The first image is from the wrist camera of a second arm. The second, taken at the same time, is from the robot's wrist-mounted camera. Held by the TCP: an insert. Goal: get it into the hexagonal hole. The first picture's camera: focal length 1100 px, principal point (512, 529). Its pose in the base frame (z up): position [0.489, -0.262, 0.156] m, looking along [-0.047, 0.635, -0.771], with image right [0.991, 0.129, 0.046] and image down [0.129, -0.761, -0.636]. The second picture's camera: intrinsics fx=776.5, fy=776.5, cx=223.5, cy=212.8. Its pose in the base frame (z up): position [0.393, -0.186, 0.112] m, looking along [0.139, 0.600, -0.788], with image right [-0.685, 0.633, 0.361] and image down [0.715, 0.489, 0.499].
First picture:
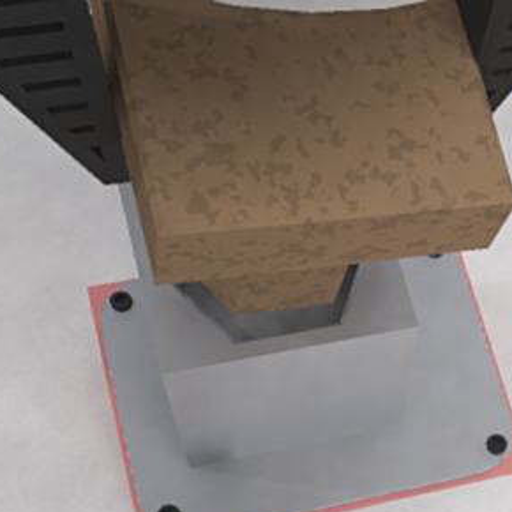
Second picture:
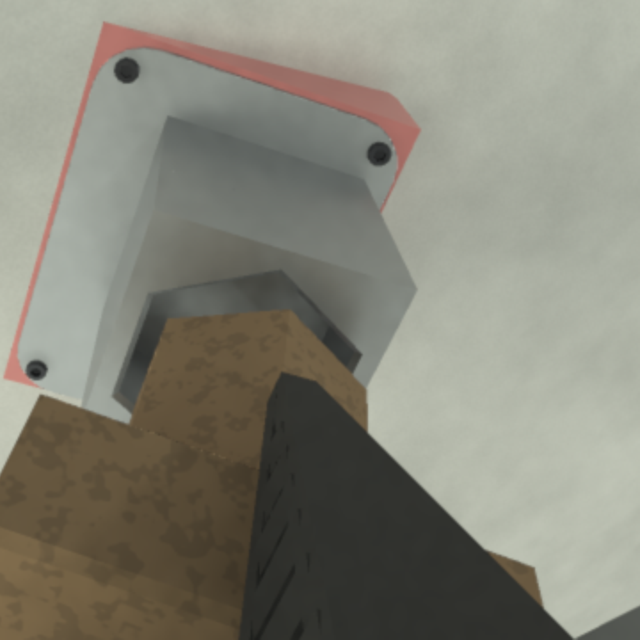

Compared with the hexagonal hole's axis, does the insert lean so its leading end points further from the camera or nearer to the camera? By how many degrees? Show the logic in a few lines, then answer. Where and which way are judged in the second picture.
If it were straight, the insert would be seen about 38° from end-on
It's seen about 43° from end-on
Its tail end leans 43 - 38 = 5° further from the camera, so its leading end points nearer to the camera
Final answer: Nearer, 5°
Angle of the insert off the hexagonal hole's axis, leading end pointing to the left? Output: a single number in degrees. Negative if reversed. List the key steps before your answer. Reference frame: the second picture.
Leading end at (247, 396)
30 mm back along its center line: (219, 568)
If it were straight, that would be at (260, 557)
The difference has a component of 41.9 px to the left
At about 8.35 px/mm, that's 41.9 / 8.35 = 5.0 mm
Its tail end leans asin(5.0 / 30) = 10° that way, so its leading end points to the right
Final answer: -10
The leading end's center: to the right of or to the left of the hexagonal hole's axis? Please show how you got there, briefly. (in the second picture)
Leading end at (247, 396), hexagonal hole at (235, 375)
Gap along the axis ≈ 4.5 mm
Pushed straight in, it lands at (246, 378)
Its miss has a component of 10.4 px to the right
Scale that way ≈ 6.29 px/mm
Offset = 10.4 / 6.29 = 1.7 mm
Final answer: Right
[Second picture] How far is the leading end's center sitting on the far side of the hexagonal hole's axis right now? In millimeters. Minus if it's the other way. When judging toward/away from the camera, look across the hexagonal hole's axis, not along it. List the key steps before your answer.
The second picture: leading end at (247, 396), hexagonal hole at (235, 375)
The first picture: leading end at (264, 229), hexagonal hole at (267, 252)
Let g be the gap along the axis, d the offset away from the second picture's camera, and s the offset to the right in the second picture
s ≈ 1.7 mm
In the second picture it looks 3.2 mm out along the axis: 0.6 g + 0.8 d - 0.01 s = 3.2
In the first picture it looks -0.3 mm across the axis (right is positive): 0.85 d - 0.53 s = -0.3
Solving: g = 4.4 mm, d = 0.7 mm
Final answer: 0.7
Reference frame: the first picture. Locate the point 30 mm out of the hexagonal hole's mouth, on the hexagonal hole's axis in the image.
(259, 147)
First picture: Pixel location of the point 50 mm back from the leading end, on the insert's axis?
(303, 59)
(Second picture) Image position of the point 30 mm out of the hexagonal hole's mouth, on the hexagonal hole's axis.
(244, 523)
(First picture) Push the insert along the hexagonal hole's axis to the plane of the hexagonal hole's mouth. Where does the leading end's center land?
(265, 244)
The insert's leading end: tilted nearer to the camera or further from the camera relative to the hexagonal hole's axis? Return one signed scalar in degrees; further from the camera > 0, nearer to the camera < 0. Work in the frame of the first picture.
6
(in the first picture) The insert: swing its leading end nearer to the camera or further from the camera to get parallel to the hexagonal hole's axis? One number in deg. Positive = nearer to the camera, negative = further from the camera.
6
